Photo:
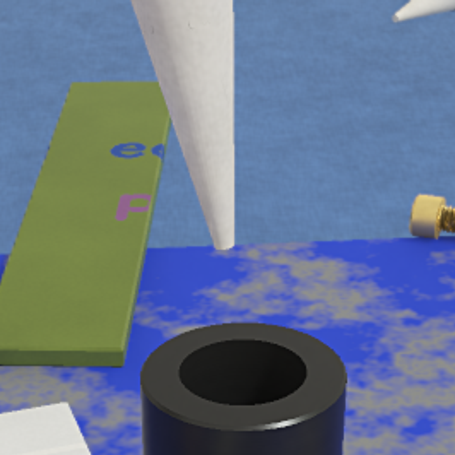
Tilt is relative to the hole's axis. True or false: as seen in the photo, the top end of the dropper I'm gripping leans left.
True
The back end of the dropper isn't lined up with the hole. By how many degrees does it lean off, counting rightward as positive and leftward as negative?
-9.2°
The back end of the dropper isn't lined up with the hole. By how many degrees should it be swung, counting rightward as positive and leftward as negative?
+9.2°
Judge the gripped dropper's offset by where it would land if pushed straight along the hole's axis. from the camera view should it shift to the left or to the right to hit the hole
to the right
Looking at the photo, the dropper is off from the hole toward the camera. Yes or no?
Yes
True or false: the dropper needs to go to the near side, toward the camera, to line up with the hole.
False
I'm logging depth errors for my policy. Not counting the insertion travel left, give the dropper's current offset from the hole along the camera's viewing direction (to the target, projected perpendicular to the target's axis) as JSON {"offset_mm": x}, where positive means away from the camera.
{"offset_mm": -2.4}
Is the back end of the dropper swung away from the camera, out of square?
Yes
